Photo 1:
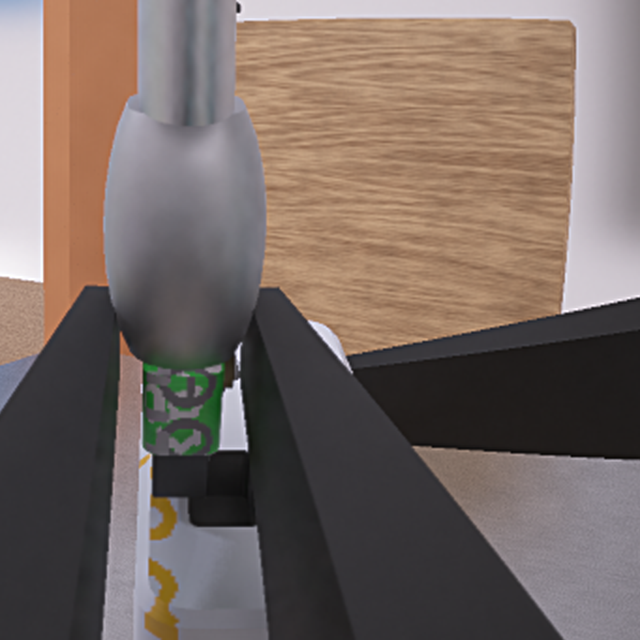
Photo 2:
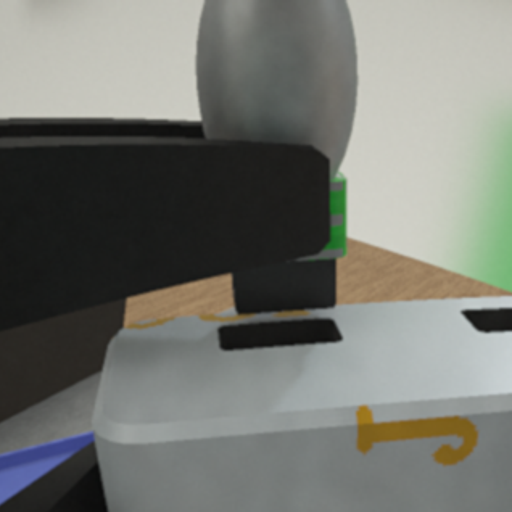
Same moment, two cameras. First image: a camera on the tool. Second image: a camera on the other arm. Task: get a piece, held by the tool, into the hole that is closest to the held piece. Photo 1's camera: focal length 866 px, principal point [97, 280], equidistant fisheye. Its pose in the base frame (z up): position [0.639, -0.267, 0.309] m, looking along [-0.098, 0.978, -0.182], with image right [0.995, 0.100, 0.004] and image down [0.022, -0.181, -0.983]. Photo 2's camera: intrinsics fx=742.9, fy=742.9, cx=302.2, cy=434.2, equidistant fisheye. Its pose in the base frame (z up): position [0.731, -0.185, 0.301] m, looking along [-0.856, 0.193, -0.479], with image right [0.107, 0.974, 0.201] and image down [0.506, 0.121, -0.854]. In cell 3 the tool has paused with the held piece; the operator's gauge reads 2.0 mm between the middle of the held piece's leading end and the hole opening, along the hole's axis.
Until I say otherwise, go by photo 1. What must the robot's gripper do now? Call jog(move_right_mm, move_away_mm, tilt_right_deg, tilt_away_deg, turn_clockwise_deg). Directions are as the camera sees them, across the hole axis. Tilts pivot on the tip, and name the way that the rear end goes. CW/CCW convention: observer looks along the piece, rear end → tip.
jog(5.4, -0.9, 0, 0, 0)
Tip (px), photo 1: [178, 466]
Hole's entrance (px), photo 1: [222, 486]
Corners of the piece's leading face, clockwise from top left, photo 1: [153, 437], [200, 437], [205, 498], [152, 497]
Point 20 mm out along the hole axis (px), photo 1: [231, 336]
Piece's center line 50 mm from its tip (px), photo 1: [186, 34]
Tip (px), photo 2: [283, 303]
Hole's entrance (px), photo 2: [278, 333]
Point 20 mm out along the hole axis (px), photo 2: [273, 177]
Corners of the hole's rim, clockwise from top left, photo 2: [218, 326], [331, 317], [343, 341], [221, 350]
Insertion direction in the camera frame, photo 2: [0.02, 0.86, 0.51]
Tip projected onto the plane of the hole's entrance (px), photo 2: [284, 317]
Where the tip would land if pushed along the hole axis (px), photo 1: [177, 479]
